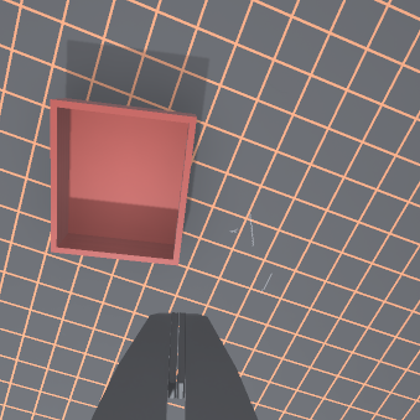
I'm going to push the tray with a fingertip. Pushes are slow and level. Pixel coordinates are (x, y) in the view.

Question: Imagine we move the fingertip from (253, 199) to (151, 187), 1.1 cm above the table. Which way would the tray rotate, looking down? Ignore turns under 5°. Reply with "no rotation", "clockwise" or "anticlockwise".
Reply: no rotation
